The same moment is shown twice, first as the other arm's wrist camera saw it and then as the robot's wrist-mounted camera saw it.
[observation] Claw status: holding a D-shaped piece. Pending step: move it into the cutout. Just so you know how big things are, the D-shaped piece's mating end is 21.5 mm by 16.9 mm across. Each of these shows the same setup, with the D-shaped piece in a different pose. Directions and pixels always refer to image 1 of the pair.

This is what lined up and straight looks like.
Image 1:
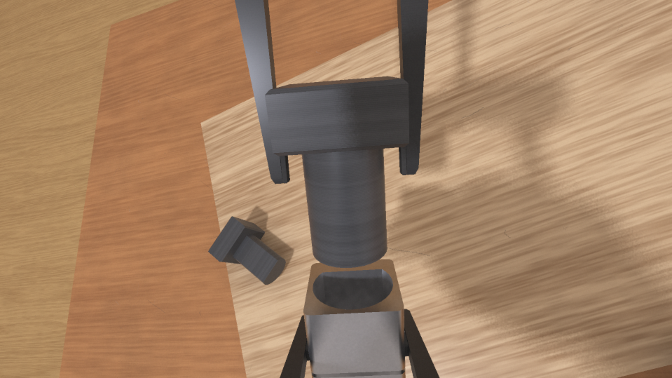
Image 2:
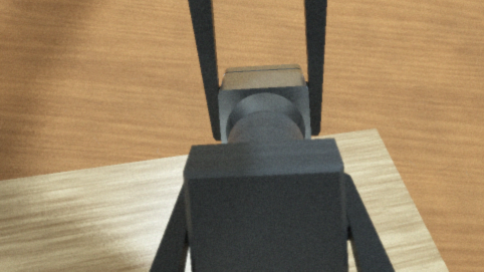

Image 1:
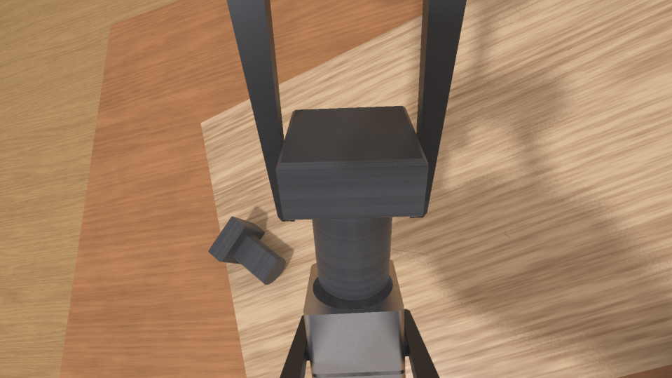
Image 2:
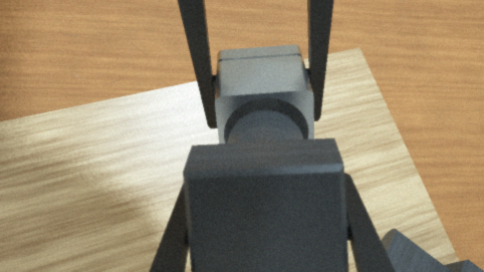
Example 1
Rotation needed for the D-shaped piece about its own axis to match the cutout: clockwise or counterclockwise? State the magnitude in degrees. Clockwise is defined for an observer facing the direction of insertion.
0 degrees

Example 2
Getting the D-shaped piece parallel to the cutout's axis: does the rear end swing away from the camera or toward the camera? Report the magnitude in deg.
Away, 16 degrees
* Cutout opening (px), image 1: [352, 283]
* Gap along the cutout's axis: 3.1 mm

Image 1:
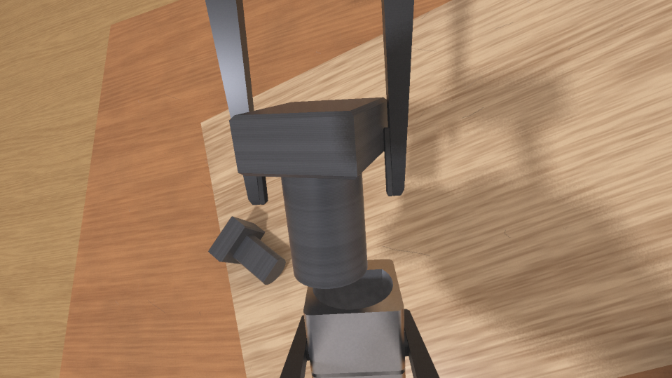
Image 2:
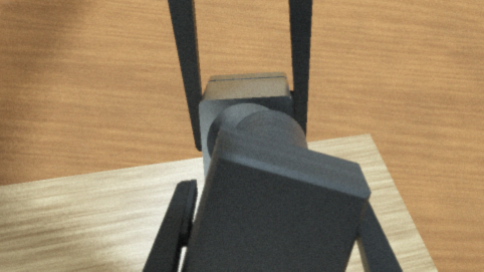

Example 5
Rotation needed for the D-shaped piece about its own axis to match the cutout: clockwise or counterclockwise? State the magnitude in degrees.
Counterclockwise, 19 degrees

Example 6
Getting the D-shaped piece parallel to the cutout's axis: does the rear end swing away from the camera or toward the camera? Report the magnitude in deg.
0 degrees
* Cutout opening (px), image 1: [352, 283]
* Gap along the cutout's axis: 6.7 mm

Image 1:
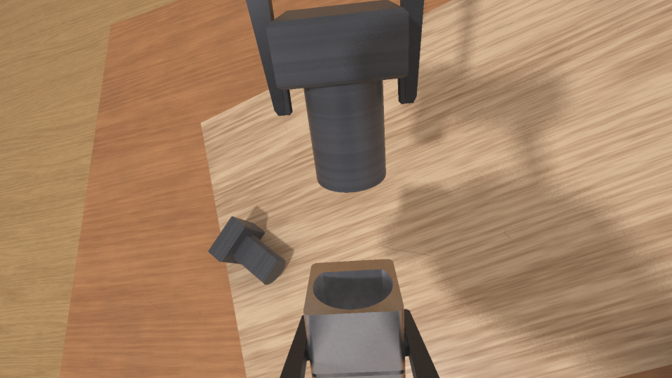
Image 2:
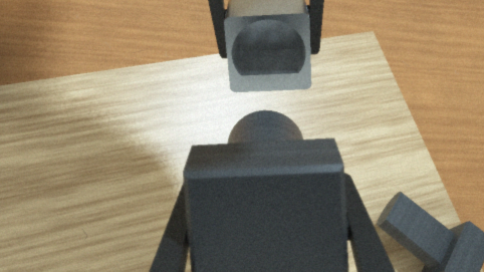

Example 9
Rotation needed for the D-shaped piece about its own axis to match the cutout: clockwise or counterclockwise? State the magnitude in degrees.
0 degrees

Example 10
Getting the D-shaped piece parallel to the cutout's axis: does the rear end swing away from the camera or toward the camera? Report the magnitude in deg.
Away, 13 degrees
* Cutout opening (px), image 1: [352, 283]
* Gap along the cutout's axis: 29.8 mm

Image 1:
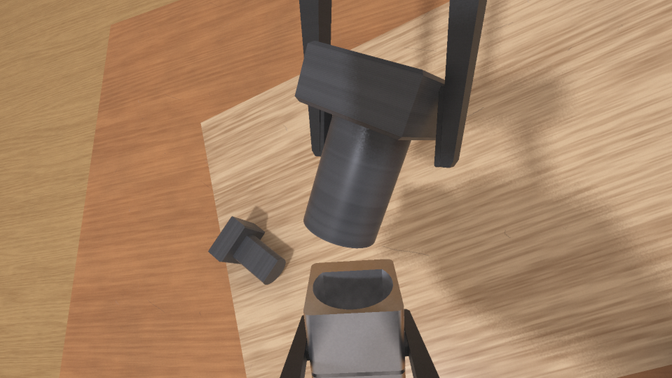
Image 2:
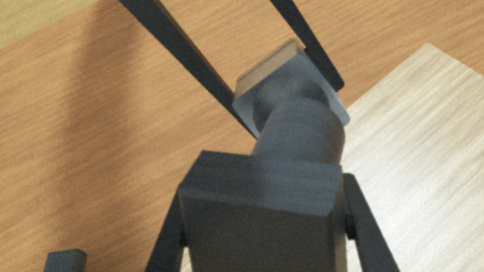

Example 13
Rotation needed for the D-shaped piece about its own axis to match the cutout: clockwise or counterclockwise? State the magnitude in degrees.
Counterclockwise, 34 degrees

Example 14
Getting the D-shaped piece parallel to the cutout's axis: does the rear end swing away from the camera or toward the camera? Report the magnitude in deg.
Away, 1 degree
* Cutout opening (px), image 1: [352, 283]
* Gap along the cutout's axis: 17.7 mm

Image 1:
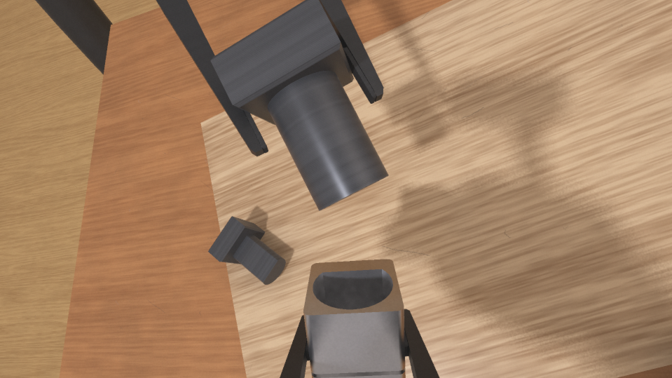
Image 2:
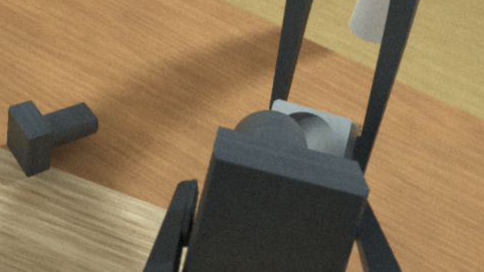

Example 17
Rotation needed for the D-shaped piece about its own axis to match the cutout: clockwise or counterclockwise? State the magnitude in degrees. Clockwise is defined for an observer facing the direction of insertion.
Counterclockwise, 2 degrees

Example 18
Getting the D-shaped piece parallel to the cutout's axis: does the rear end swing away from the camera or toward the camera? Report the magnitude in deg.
Toward, 20 degrees
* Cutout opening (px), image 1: [352, 283]
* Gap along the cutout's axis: 28.2 mm
